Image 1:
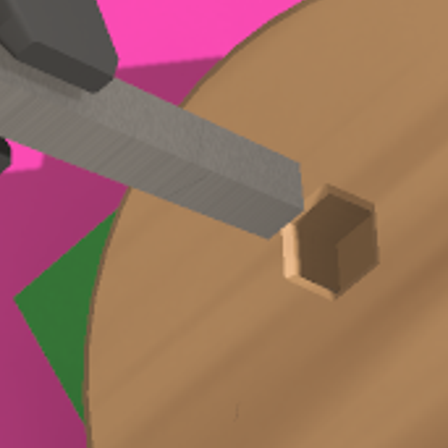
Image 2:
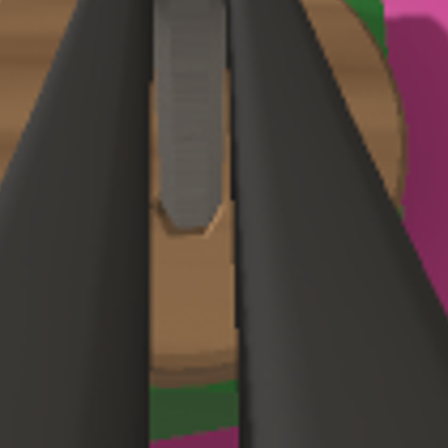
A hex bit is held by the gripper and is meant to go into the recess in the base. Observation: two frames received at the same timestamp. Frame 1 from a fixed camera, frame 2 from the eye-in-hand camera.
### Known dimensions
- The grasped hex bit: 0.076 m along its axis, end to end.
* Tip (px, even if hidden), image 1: (265, 193)
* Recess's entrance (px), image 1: (329, 241)
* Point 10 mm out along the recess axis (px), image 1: (270, 216)
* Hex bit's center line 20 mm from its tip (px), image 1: (166, 151)
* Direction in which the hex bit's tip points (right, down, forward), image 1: [0.42, 0.30, 0.86]
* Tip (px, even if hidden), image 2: (191, 204)
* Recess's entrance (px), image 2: (188, 206)
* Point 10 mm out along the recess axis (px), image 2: (193, 175)
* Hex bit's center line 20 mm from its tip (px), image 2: (190, 113)
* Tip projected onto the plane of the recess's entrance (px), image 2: (187, 228)
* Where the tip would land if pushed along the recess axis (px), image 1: (311, 213)
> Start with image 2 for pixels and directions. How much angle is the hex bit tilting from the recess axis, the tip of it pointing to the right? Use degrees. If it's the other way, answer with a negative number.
5
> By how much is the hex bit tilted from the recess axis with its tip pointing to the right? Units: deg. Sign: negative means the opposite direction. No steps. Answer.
5
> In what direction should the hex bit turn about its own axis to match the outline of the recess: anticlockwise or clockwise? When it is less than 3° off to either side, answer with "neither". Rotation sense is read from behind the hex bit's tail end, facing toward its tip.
neither
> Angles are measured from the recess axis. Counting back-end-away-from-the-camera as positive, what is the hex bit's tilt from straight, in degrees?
6 degrees
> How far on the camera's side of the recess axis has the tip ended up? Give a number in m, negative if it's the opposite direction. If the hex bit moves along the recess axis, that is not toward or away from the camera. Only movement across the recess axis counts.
0.003
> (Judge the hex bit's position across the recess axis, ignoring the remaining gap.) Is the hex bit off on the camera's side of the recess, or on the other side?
the camera's side
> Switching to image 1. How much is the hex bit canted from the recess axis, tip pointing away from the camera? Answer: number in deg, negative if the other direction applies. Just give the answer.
8
